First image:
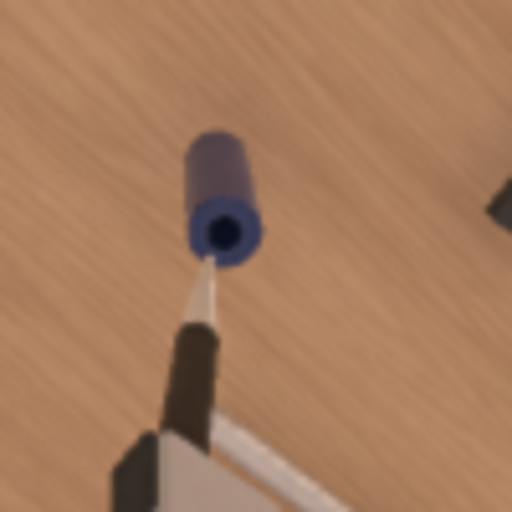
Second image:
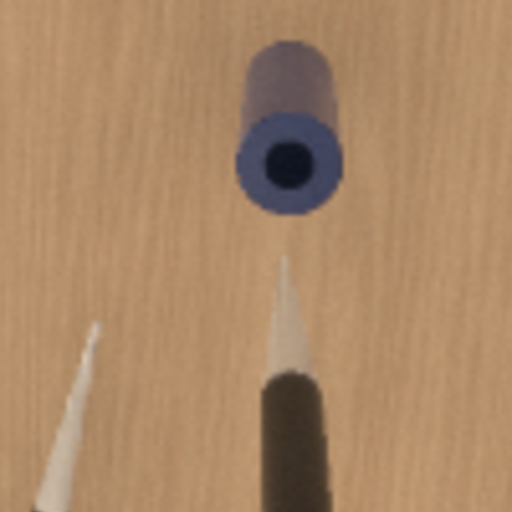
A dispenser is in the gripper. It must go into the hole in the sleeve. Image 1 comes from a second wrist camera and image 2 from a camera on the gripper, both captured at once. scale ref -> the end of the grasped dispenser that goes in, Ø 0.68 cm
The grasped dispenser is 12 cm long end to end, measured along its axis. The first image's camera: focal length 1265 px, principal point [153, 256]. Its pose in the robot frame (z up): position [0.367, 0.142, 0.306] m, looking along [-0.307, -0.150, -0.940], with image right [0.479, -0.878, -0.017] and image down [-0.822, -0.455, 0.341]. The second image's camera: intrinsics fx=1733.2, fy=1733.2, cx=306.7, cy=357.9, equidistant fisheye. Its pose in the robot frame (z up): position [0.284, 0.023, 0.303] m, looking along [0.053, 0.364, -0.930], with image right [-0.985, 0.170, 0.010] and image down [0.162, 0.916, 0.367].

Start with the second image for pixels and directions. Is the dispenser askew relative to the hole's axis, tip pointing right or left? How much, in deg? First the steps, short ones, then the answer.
Tip at [284, 261]
50 mm back along its center line: [293, 433]
If it were straight, that would be at [283, 405]
The difference has a component of 10.4 px right
At about 9.09 px/mm, that's 10.4 / 9.09 = 1.1 mm
Its back end leans asin(1.1 / 50) = 1° that way, so its tip points left
Answer: Left, 1 degree
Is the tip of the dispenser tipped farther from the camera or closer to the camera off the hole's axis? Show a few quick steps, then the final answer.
If it were straight, the dispenser would be seen about 18° from end-on
It's seen about 22° from end-on
Its back end leans 22 - 18 = 4° farther from the camera, so its tip points closer to the camera
Answer: Closer
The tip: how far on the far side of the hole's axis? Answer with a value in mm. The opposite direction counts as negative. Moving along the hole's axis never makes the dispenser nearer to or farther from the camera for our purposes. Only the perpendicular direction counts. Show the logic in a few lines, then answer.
The second image: tip at [284, 261], hole at [289, 165]
The first image: tip at [208, 259], hole at [224, 233]
Let g be the gap along the axis, d the offset away from the second image's camera, and s the offset to the right in the second image
s ≈ -0.8 mm
In the second image it looks 13.2 mm out along the axis: 0.26 g + 0.97 d + 0.01 s = 13.2
In the first image it looks 4.6 mm out along the axis: 0.33 g - 0.68 d + 0.66 s = 4.6
Solving: g = 28.1 mm, d = 6.1 mm
Answer: 6.1
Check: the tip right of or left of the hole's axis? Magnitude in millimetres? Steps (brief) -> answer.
Tip at [284, 261], hole at [289, 165]
Gap along the axis ≈ 28.3 mm
Pushed straight in, it lands at [284, 203]
Its miss has a component of 5.2 px left
Scale that way ≈ 6.61 px/mm
Offset = 5.2 / 6.61 = 0.8 mm
Answer: Left, 0.8 mm
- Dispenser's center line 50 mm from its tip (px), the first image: [194, 363]
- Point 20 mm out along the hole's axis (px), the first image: [228, 265]
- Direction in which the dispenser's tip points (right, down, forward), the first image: [0.08, -0.32, 0.95]
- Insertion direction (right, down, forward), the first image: [0.02, -0.34, 0.94]
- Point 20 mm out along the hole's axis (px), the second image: [289, 202]
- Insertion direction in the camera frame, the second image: [-0.01, -0.37, 0.93]
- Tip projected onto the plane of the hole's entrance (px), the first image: [205, 213]
